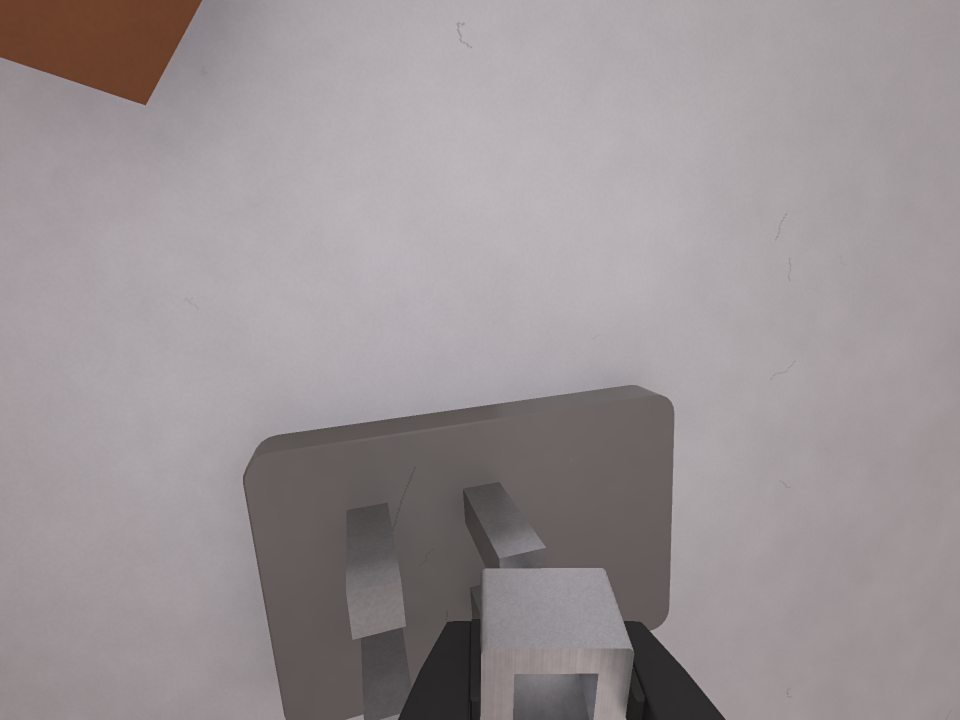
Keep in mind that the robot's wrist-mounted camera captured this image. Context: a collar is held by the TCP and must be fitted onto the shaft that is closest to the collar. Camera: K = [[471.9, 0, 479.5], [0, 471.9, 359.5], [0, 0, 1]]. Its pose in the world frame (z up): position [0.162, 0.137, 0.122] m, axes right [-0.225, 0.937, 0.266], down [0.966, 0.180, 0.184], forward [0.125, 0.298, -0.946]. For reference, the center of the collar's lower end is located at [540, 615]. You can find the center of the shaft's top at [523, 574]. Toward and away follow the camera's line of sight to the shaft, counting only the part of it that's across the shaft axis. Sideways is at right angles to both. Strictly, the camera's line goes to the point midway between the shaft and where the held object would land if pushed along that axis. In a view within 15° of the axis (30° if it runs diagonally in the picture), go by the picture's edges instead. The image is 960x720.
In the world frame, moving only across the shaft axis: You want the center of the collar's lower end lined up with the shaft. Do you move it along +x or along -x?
-x
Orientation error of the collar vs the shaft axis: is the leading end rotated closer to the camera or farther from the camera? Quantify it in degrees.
0°
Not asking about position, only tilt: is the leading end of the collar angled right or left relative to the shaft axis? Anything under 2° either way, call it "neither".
right
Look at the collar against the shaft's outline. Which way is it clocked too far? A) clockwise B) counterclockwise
A
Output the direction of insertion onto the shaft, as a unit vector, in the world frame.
[0.00, 0.00, -1.00]
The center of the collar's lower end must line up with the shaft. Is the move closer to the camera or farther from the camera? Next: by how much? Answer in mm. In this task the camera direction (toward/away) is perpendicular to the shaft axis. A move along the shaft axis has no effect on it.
2 mm closer
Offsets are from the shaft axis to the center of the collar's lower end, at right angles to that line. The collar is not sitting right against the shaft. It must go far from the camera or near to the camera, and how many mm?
Near to the camera, by 2 mm.
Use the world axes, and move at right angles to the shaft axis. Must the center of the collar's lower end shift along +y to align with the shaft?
no
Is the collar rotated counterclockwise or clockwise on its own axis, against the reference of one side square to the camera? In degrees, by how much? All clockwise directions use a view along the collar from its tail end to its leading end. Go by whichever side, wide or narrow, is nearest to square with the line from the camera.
9° clockwise
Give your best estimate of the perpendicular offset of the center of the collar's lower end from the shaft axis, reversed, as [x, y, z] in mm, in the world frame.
[-2.4, -0.6, 0.0]
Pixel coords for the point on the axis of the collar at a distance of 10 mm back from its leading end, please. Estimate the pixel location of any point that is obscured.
[548, 666]
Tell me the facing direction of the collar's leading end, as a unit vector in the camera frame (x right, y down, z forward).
[-0.01, -0.32, 0.95]
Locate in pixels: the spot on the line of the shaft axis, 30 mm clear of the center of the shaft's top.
[600, 707]
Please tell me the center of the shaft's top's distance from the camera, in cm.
10.4 cm
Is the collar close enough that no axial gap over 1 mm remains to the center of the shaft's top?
no
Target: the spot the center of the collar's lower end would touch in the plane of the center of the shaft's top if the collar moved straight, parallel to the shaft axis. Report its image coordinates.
[524, 585]
